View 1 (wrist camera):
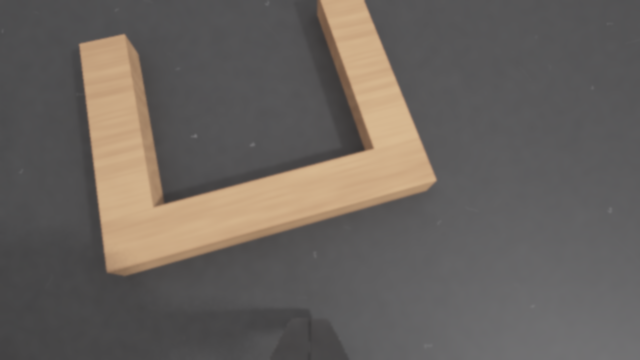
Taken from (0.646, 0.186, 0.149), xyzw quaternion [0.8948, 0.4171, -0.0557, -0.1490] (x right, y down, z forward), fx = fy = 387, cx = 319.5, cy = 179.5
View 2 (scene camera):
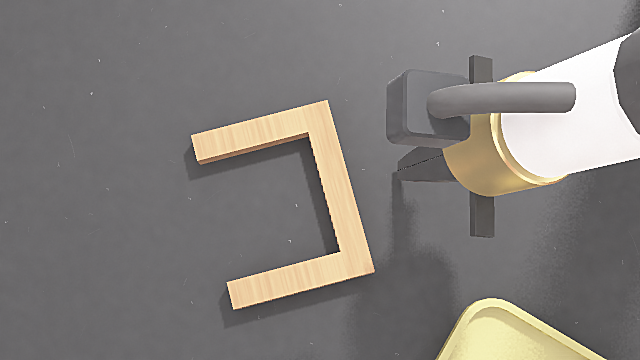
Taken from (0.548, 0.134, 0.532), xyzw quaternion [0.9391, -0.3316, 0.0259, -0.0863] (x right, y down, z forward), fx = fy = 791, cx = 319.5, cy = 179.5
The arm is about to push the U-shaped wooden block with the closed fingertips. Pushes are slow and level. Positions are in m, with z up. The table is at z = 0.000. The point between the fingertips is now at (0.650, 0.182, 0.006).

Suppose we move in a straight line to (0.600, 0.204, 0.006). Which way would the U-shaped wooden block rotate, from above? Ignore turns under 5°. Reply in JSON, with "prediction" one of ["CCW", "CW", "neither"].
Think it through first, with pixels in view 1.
The push goes from (309, 323) to (269, 179).
In view 1, it goes mostly up.
The center of mass is at (258, 142).
The push's line passes through the center of mass.
Pushing up, through the center of mass, slides it with almost no turn.
Answer: {"prediction": "neither"}

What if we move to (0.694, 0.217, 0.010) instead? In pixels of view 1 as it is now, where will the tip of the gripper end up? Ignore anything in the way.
(474, 359)
